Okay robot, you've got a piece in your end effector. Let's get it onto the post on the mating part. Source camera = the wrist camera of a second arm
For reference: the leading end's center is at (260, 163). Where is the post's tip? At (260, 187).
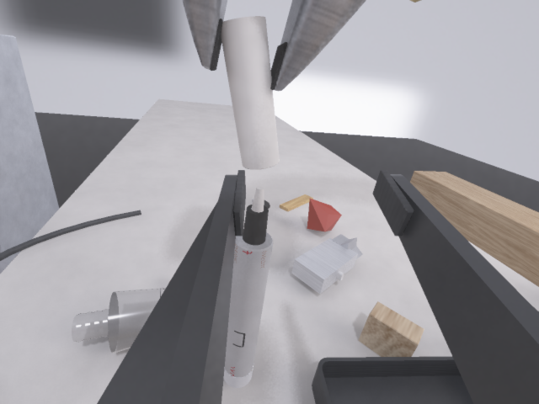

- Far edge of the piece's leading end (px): (261, 157)
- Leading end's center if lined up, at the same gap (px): (263, 164)
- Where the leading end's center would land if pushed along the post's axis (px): (258, 186)
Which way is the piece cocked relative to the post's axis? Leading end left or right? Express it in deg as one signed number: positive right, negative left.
+13
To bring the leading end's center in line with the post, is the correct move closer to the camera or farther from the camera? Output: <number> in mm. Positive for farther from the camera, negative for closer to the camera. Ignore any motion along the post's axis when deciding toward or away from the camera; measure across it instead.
-1.3
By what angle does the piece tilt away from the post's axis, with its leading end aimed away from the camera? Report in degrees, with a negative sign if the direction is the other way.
+2
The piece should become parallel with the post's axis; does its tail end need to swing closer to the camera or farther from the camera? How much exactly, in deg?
2° farther
